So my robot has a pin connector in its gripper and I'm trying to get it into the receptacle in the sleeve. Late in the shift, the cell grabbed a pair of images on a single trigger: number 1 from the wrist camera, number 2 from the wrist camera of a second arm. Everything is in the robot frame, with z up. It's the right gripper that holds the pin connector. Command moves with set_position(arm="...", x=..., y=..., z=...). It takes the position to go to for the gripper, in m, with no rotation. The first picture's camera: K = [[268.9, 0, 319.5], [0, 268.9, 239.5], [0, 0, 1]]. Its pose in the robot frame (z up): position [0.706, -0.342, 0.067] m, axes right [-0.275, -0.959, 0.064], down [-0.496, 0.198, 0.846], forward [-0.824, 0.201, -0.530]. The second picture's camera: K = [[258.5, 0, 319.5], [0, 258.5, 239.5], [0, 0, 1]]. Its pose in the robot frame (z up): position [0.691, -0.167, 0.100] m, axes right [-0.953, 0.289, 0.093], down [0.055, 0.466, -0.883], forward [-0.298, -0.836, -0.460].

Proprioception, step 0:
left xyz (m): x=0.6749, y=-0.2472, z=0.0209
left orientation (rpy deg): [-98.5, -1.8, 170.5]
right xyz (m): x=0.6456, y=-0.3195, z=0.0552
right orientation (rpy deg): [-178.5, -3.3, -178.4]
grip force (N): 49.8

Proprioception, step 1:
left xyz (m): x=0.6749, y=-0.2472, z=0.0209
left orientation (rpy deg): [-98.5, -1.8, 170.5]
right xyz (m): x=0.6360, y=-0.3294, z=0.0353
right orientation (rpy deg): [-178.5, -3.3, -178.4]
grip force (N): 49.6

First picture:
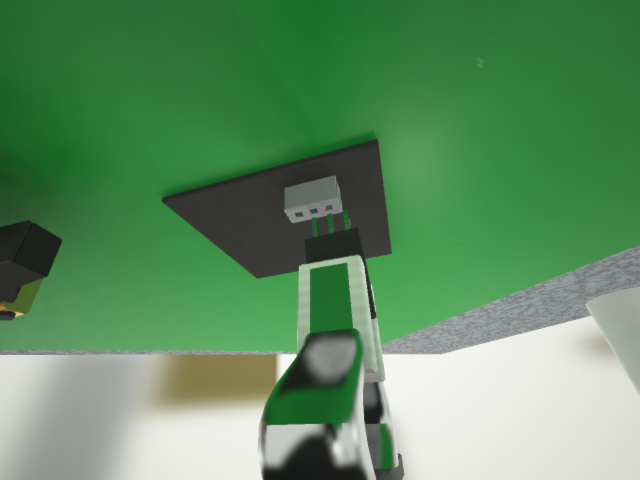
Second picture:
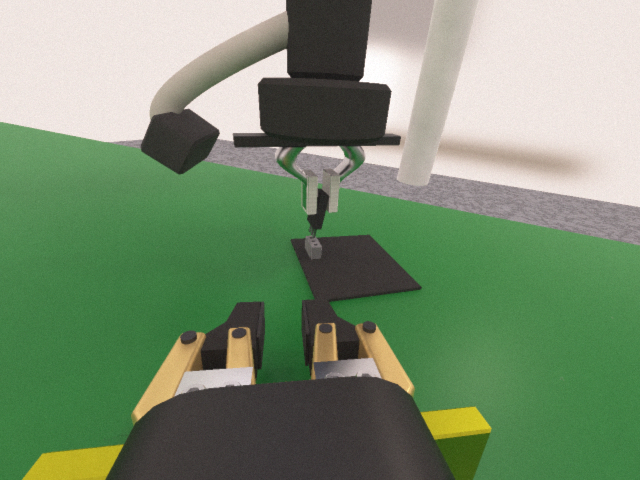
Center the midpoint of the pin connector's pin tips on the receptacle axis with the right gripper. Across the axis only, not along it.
set_position(arm="right", x=0.6357, y=-0.3242, z=0.0353)
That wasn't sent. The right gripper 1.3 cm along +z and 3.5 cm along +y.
set_position(arm="right", x=0.6360, y=-0.2944, z=0.0483)
